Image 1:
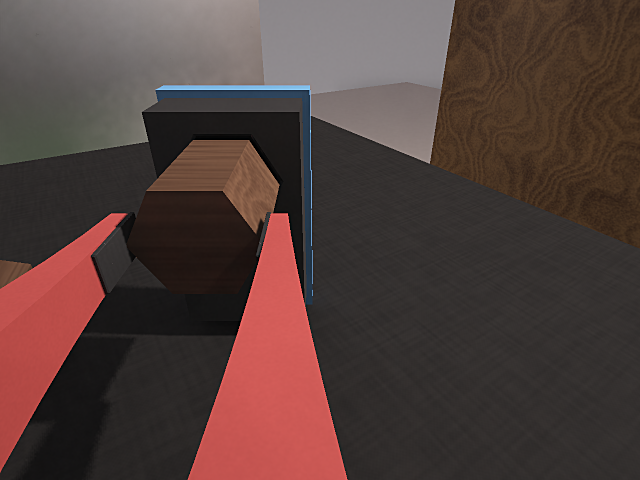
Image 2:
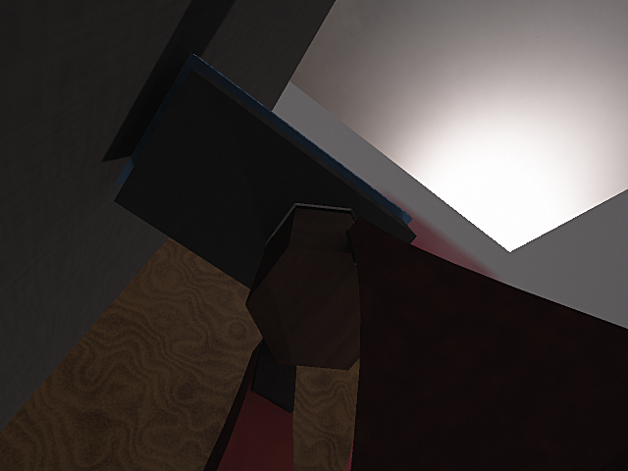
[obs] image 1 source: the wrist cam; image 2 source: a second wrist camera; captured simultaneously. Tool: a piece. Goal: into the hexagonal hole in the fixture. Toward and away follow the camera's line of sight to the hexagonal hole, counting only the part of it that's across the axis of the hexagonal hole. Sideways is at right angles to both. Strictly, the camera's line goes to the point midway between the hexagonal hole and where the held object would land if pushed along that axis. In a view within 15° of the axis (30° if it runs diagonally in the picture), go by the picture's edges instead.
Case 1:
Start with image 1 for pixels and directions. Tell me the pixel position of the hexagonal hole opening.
[228, 181]
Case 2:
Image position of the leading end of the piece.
[227, 184]
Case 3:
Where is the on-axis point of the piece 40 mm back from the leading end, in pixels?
[196, 244]
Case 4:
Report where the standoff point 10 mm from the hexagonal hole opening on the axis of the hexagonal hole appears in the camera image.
[222, 193]
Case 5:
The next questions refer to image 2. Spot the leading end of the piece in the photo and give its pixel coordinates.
[318, 255]
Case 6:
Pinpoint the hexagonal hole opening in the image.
[318, 252]
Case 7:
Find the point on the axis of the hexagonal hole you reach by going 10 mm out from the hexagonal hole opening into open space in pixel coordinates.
[318, 262]
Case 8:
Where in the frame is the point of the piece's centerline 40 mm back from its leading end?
[319, 309]
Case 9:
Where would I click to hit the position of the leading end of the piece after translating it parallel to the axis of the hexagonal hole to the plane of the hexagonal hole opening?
[318, 252]
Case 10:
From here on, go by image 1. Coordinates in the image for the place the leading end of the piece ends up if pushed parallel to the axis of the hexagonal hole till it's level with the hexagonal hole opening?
[228, 181]
